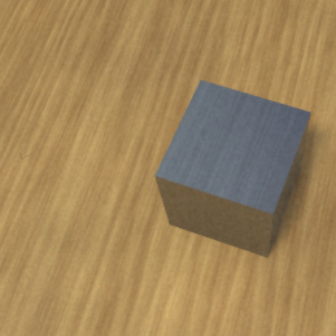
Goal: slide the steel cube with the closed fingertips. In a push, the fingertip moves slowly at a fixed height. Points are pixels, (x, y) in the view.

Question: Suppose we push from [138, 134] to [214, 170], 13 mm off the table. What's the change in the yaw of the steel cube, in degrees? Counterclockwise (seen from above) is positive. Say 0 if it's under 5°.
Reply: 0
